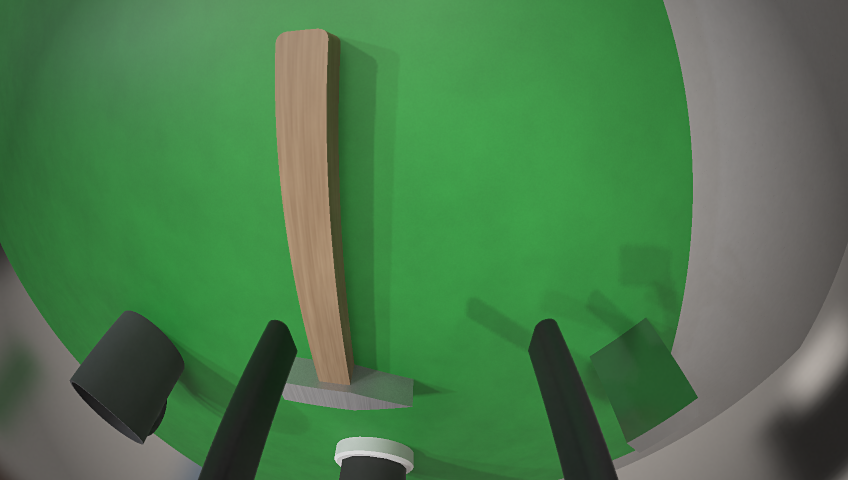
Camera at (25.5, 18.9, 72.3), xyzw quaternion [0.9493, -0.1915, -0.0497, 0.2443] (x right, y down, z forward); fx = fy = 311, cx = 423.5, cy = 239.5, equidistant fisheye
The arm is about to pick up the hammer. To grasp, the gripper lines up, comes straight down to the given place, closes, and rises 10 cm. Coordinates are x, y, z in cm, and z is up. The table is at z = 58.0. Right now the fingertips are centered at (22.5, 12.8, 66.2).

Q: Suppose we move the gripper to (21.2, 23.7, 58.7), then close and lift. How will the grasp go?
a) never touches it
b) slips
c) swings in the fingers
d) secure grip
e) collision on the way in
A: b
